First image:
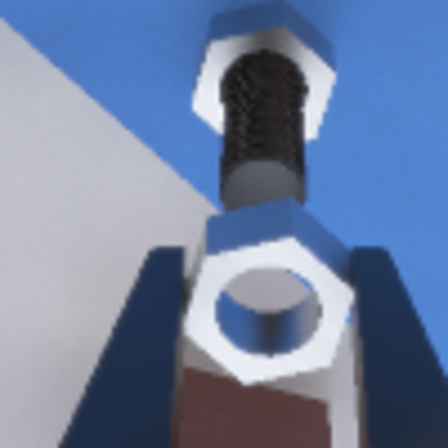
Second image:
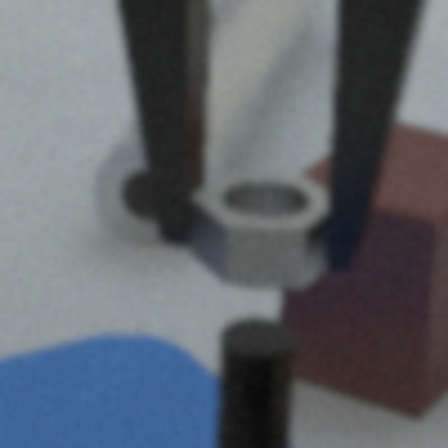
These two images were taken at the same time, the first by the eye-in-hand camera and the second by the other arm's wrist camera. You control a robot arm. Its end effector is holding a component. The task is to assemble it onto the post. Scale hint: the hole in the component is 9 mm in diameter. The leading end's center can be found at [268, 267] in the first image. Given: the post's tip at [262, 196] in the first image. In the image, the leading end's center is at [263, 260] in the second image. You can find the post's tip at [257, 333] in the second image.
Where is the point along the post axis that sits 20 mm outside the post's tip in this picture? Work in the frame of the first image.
[262, 324]

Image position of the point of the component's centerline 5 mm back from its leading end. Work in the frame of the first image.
[268, 299]

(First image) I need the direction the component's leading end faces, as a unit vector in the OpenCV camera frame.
[0.00, -0.37, 0.93]

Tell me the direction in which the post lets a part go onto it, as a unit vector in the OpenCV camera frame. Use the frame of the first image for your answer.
[0.00, -0.37, 0.93]

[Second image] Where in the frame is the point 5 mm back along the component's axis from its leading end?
[264, 215]

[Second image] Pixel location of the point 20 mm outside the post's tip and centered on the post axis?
[265, 152]

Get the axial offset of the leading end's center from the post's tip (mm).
7

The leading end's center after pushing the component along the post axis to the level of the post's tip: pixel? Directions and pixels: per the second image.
[260, 319]

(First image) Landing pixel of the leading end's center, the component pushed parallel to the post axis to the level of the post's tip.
[268, 226]

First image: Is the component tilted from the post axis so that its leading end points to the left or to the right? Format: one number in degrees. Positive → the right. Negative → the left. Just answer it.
0.0

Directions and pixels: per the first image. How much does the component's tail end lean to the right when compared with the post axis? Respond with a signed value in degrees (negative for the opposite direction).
0.0

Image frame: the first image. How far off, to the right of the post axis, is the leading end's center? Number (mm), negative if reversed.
0

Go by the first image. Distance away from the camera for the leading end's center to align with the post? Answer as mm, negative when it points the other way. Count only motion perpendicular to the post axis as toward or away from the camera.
-3

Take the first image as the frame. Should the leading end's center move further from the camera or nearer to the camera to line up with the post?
nearer

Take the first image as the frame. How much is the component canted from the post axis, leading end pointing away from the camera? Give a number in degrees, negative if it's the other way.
0.0

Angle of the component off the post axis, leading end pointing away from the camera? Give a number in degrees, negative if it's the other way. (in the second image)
0.0
